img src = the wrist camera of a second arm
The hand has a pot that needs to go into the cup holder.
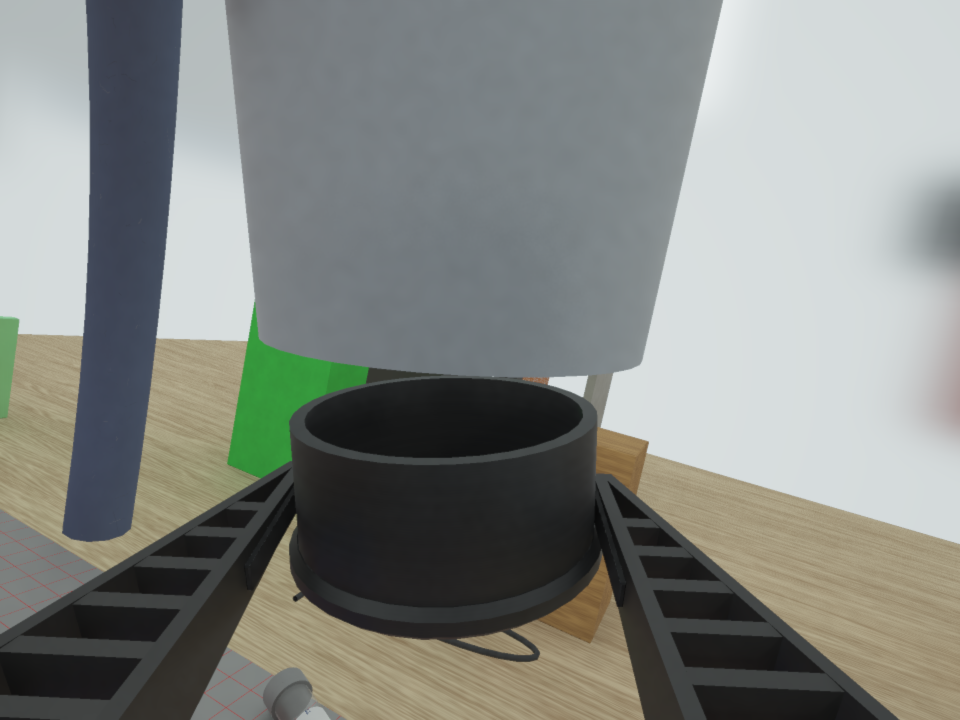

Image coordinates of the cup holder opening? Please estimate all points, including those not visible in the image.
(445, 408)
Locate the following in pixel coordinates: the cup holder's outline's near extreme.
(445, 457)
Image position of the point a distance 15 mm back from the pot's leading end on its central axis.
(464, 177)
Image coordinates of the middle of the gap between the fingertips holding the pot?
(488, 31)
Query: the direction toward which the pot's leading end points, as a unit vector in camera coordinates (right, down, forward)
[-0.07, 0.99, 0.16]
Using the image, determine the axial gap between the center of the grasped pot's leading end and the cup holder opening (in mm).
17.1
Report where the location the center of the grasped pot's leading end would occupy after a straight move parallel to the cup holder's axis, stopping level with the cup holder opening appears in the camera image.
(457, 507)
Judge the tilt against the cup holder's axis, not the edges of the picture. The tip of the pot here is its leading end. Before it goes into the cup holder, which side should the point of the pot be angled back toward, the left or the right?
It should be angled back toward the right.
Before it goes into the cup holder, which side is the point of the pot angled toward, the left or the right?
It's angled toward the left.
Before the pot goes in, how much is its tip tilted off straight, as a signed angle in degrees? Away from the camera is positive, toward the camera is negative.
-1.8°
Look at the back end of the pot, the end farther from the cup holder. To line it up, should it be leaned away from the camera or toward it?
Toward it
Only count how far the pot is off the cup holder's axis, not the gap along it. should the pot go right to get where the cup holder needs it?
no
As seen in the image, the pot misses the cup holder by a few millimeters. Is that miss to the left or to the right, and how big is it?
To the right, 1.2 mm
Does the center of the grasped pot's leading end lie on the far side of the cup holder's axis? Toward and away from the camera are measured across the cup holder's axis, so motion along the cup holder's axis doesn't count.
no
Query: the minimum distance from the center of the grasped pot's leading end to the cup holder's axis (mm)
36.3
